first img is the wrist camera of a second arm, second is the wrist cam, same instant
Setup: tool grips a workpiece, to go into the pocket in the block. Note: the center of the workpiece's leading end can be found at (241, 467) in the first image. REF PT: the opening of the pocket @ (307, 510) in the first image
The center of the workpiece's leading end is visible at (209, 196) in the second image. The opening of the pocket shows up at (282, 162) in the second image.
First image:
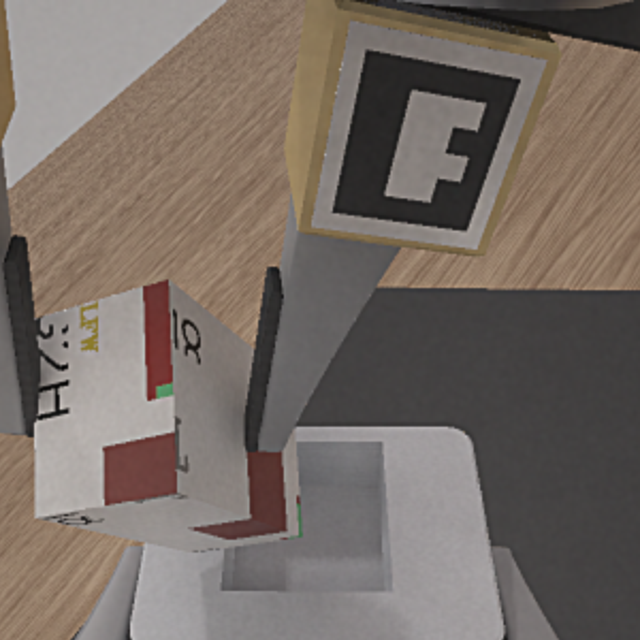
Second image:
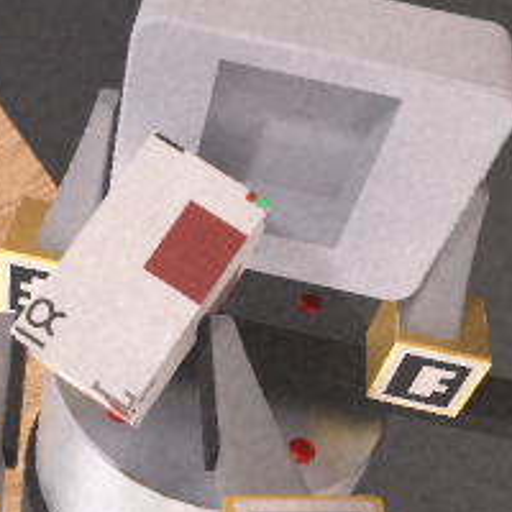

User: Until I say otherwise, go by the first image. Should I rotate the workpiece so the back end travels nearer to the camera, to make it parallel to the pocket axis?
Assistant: no

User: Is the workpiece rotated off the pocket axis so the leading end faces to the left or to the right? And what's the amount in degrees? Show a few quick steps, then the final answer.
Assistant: Leading end at (241, 467)
30 mm back along its center line: (112, 405)
If it were straight, that would be at (220, 287)
The difference has a component of 111.7 px to the left
At about 9.08 px/mm, that's 111.7 / 9.08 = 12.3 mm
Its back end leans asin(12.3 / 30) = 24° that way, so its leading end points to the right
Final answer: right, 24°

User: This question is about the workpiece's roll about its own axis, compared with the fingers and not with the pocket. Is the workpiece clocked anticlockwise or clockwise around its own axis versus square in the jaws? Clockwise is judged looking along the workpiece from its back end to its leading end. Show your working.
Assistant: Across its leading end, its midline runs from (237, 392) to (245, 545)
Square in the fingers, that would run from (243, 391) to (239, 545)
So it's rolled about 5° anticlockwise
Final answer: anticlockwise

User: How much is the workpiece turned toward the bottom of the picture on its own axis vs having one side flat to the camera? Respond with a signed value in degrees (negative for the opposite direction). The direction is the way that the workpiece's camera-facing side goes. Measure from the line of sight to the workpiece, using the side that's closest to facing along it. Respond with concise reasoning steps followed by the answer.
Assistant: Across its leading end, its midline runs from (237, 392) to (245, 545)
Square to the camera, that would run from (275, 395) to (207, 538)
So it's rolled about 32° toward the top of the picture
Final answer: -32

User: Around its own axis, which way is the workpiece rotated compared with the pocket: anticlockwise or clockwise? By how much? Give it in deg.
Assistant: clockwise, 1°
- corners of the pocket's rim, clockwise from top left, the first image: (234, 441), (382, 441), (393, 591), (220, 591)
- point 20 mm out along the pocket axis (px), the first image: (306, 416)
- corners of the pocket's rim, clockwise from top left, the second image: (219, 58), (403, 99), (335, 249), (182, 215)
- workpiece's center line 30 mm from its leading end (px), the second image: (85, 372)
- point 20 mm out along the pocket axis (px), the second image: (270, 262)
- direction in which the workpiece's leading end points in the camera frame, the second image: [0.57, -0.81, 0.14]
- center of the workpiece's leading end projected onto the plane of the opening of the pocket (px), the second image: (218, 149)
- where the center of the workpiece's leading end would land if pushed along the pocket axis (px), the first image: (246, 511)

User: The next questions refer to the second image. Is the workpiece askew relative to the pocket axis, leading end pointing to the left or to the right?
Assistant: right

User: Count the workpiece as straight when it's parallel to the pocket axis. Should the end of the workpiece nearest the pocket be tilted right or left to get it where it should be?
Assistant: left
